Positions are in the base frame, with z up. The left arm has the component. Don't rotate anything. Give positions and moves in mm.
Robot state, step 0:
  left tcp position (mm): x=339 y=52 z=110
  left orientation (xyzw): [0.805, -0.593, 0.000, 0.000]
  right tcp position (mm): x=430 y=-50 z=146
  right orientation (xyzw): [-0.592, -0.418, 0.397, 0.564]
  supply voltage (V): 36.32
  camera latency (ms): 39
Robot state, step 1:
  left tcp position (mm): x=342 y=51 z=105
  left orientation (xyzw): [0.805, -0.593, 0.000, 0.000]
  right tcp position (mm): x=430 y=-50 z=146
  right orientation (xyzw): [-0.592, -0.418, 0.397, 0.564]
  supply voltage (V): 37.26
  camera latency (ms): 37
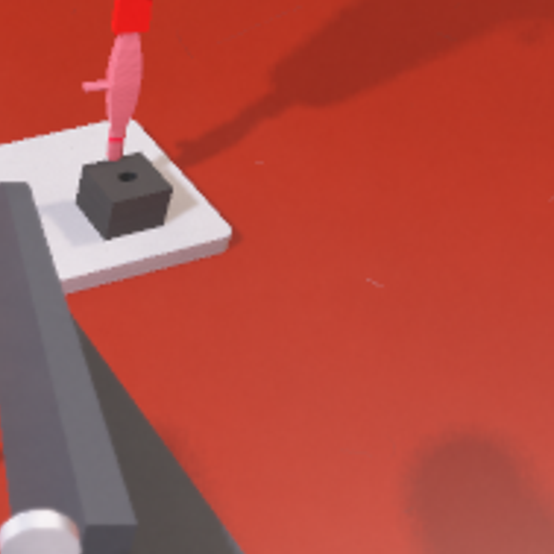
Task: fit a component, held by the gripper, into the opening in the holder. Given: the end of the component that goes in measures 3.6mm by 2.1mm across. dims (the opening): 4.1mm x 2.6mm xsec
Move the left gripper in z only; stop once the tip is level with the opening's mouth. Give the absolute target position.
x=342 y=51 z=105

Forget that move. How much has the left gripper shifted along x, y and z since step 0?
x=3 y=-1 z=-5

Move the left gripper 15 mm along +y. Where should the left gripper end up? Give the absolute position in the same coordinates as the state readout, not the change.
x=342 y=66 z=105
